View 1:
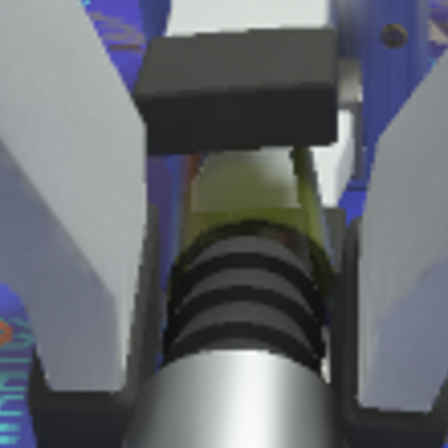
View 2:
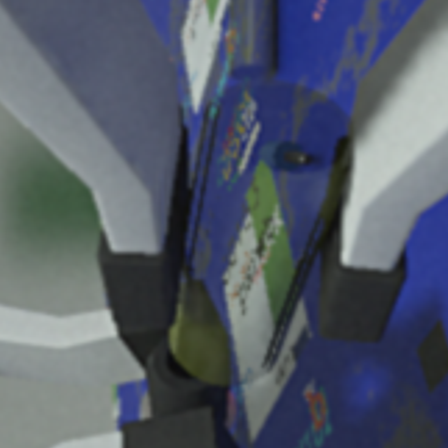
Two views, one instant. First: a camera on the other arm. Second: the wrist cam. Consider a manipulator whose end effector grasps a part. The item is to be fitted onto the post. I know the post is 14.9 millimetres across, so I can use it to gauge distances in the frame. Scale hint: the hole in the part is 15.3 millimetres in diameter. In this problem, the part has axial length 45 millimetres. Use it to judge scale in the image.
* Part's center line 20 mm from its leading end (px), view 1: (246, 208)
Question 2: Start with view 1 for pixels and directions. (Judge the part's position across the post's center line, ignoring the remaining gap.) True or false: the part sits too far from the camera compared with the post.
True
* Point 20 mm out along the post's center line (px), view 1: (256, 180)
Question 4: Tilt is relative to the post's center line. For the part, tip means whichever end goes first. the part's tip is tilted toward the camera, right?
yes
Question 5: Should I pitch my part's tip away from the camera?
Yes.
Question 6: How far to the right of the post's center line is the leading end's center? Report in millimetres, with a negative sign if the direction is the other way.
0.4
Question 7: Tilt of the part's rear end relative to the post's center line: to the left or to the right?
Left
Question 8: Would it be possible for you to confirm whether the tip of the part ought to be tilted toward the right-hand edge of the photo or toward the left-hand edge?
It ought to be tilted toward the left-hand edge.
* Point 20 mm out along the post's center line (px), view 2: (186, 296)
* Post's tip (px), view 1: (248, 284)
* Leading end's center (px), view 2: (225, 338)
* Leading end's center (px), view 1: (252, 290)
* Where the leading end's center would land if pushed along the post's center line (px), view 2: (224, 359)
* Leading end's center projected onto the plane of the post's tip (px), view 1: (249, 332)
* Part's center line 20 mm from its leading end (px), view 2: (245, 261)
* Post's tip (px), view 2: (187, 359)
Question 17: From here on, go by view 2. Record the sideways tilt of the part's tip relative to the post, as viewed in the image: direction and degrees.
Left, 6°
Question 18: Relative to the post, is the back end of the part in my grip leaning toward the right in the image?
Yes
